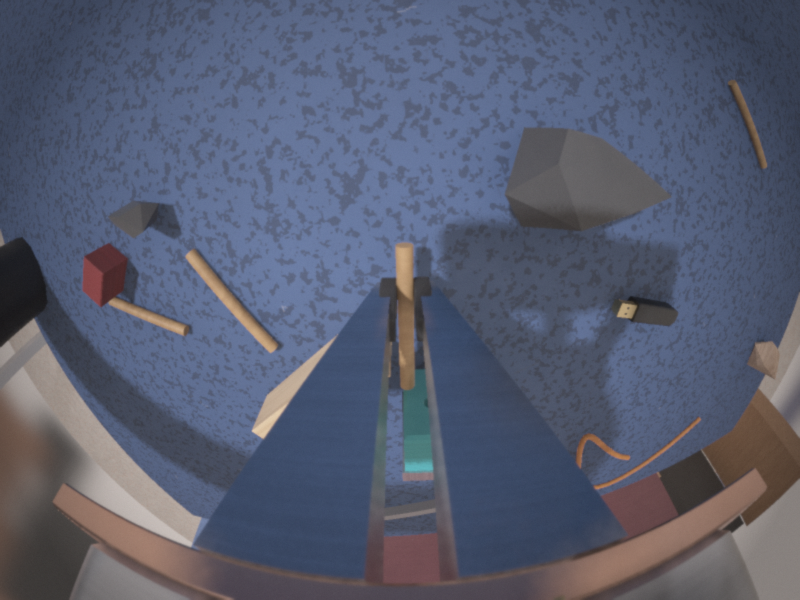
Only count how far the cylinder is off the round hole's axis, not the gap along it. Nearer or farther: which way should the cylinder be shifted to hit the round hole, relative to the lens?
Nearer
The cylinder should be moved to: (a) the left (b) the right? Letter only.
b
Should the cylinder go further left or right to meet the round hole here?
right
